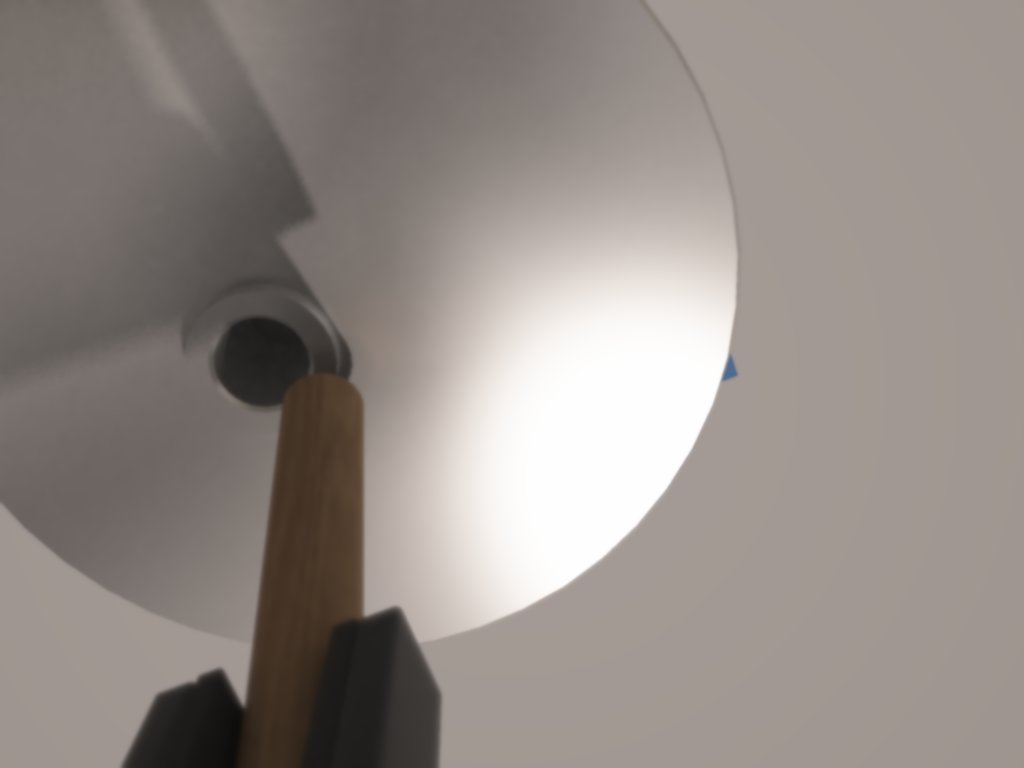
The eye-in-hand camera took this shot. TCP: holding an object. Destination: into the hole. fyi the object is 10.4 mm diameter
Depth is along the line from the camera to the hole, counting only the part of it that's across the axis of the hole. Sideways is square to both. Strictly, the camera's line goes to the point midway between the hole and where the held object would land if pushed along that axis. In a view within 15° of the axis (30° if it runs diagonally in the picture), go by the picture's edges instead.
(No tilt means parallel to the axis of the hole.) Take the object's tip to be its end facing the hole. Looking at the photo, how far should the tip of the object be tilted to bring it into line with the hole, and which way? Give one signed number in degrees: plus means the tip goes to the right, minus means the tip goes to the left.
6°

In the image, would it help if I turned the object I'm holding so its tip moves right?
Yes

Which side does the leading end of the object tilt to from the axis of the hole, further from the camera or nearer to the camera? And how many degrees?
Nearer, 8 deg

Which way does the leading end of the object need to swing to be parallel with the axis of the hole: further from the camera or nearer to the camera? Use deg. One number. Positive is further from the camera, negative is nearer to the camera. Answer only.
8

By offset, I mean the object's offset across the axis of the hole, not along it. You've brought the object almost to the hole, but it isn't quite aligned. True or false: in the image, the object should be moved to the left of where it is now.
True

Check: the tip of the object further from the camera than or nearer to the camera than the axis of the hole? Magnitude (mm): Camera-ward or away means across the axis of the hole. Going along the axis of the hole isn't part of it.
Further, 1.5 mm

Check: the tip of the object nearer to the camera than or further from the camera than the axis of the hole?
Further
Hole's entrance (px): [261, 364]
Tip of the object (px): [323, 408]
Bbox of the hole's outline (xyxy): [213, 319, 309, 408]
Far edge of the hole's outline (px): [247, 405]
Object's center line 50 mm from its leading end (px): [304, 708]
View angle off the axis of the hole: 22 deg
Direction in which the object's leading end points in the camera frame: [-0.11, -0.51, 0.85]
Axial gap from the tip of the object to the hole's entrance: 3.7 mm
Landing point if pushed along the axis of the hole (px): [326, 397]
